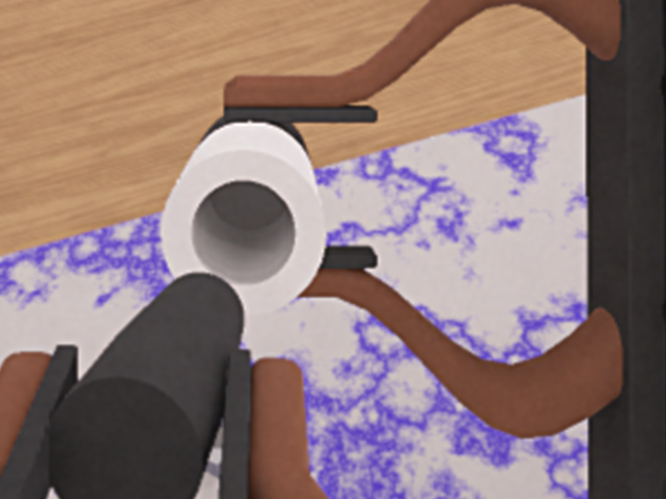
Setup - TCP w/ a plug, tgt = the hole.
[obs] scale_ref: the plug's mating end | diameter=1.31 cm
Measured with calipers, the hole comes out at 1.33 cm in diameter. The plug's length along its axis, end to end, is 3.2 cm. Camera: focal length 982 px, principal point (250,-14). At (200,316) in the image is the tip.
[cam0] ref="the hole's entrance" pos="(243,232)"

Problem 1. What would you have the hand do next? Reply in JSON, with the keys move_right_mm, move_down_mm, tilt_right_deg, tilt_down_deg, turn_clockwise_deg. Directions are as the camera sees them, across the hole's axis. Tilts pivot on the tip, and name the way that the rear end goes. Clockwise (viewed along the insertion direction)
{"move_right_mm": 4.6, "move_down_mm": -7.4, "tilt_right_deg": 8, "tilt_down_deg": -4, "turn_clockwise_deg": 0}
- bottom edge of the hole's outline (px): (243,285)
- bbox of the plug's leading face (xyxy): [157, 271, 244, 360]
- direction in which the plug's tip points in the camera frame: [0.16, -0.04, 0.99]
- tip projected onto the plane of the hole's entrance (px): (206,291)
